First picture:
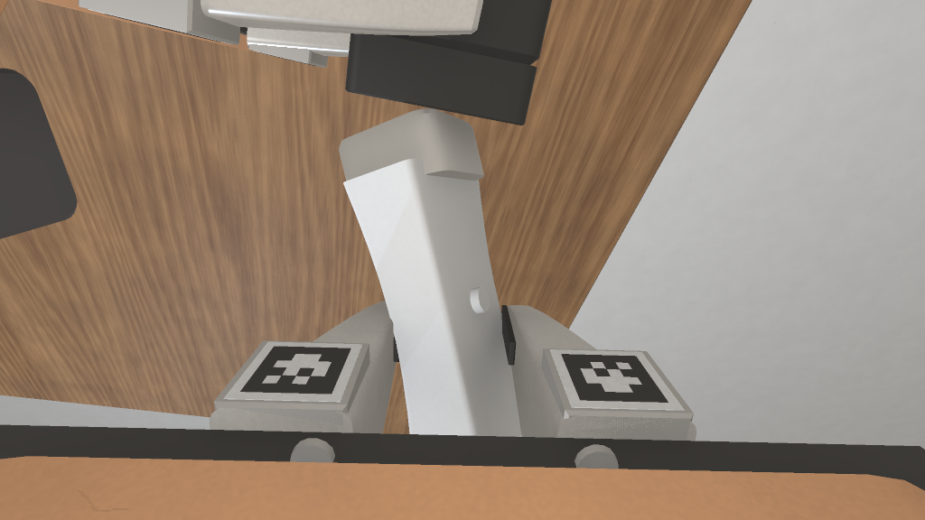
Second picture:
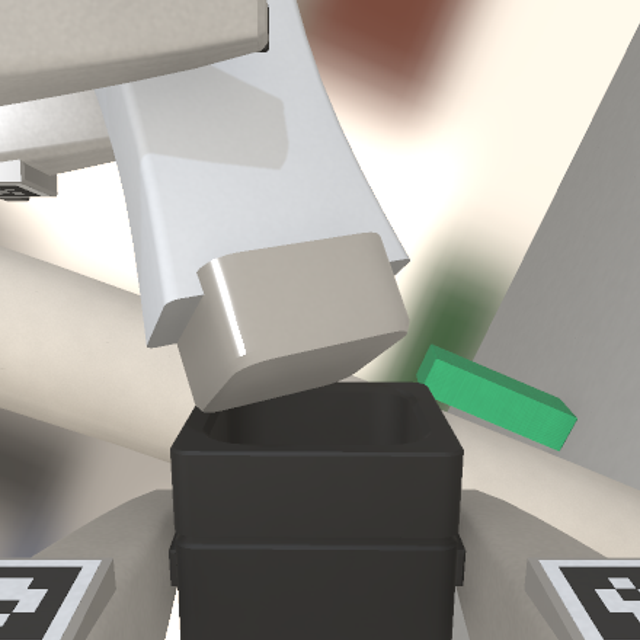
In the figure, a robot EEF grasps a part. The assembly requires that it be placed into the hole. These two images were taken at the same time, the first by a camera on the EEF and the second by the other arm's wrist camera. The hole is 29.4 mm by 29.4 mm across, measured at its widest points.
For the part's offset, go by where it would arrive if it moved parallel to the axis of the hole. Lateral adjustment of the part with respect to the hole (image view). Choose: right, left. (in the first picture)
Right
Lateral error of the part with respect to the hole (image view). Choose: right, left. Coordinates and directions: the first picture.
Left
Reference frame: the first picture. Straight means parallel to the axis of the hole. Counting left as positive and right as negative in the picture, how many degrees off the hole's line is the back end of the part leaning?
-22°
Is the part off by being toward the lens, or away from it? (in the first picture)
Toward the lens, 1.8 mm.
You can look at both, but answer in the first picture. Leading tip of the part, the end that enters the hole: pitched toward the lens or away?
Away
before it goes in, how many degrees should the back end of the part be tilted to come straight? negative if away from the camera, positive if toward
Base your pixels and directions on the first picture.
-21°
